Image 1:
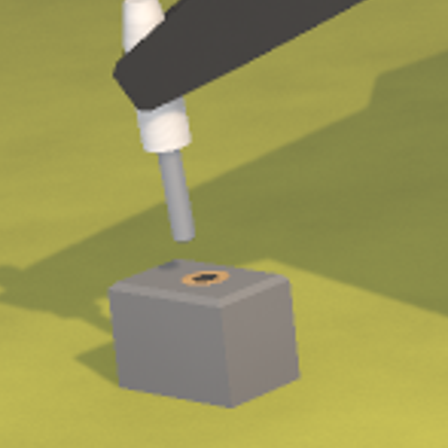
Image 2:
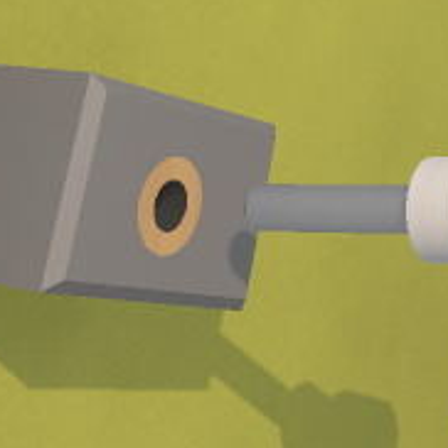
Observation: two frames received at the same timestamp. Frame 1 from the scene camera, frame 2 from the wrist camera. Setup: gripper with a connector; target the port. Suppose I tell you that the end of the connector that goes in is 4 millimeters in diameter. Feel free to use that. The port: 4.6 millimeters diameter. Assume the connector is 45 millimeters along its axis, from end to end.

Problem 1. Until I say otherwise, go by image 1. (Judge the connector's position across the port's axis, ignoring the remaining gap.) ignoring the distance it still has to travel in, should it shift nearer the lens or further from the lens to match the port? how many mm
nearer the lens, 1.5 mm

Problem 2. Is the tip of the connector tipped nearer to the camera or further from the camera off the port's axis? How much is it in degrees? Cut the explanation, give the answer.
Further, 4°

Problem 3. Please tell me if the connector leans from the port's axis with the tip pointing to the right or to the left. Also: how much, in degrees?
Right, 4°

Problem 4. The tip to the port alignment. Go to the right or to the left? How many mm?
Right, 2.8 mm

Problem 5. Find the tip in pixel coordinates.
[185, 239]

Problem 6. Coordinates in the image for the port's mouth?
[205, 278]

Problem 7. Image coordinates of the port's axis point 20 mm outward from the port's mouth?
[193, 168]

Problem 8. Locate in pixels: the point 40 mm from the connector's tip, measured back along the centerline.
[144, 24]

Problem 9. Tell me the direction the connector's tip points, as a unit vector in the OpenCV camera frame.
[0.14, 0.94, 0.32]

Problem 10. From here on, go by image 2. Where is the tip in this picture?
[254, 207]

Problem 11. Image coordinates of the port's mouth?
[170, 205]

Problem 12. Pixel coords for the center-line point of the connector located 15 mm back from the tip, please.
[400, 209]

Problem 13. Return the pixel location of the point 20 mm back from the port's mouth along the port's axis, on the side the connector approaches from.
[358, 232]

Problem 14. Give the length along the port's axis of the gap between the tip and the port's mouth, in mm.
6.9 mm

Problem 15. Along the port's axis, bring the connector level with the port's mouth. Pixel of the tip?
[193, 199]

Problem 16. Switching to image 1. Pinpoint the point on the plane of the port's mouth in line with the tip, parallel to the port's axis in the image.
[189, 277]
